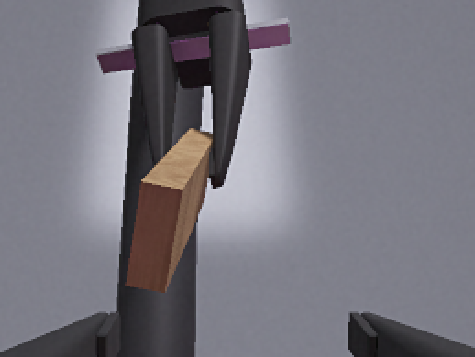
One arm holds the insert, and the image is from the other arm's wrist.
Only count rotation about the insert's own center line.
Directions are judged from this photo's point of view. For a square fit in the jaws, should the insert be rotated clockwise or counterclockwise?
Counterclockwise
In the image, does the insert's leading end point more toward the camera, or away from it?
Toward
